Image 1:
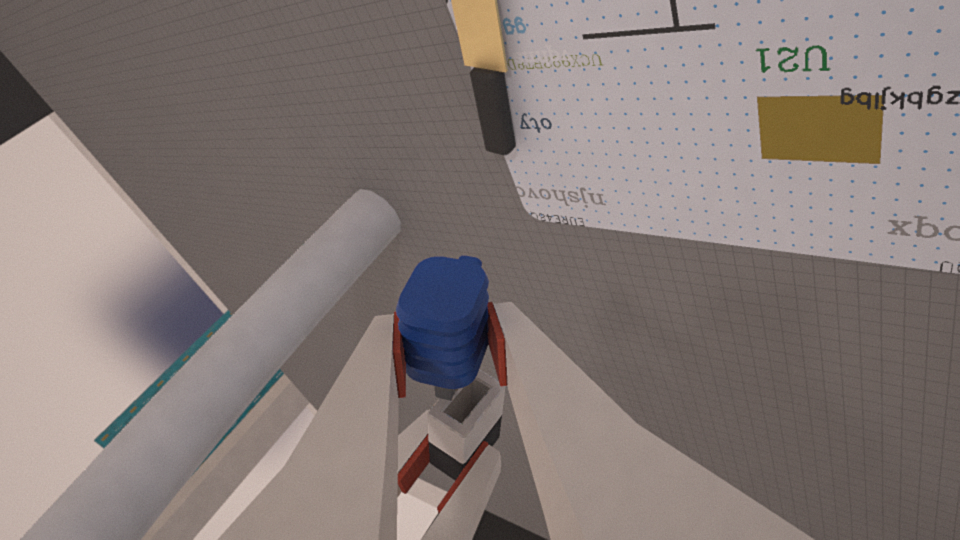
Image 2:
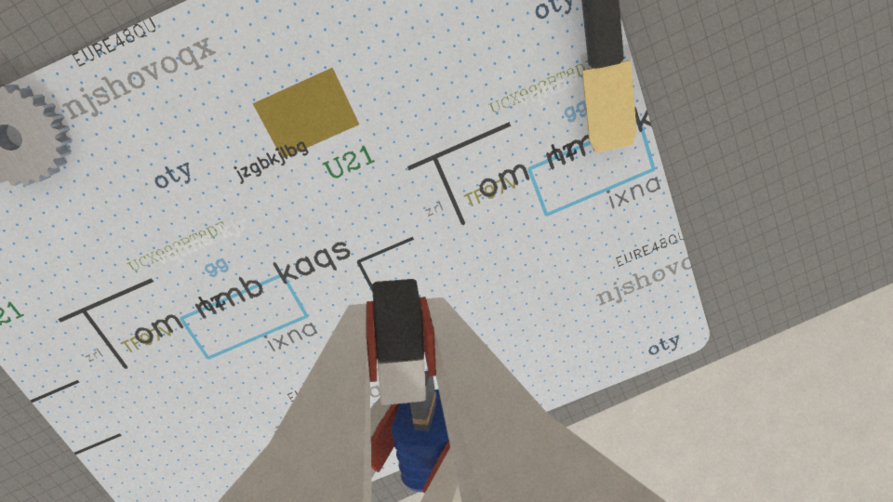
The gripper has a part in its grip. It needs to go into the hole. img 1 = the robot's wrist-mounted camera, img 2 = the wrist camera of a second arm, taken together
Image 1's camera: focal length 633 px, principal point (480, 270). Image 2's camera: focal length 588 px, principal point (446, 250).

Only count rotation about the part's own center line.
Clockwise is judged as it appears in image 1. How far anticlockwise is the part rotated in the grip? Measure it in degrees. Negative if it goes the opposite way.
-23
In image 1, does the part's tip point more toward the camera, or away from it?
away
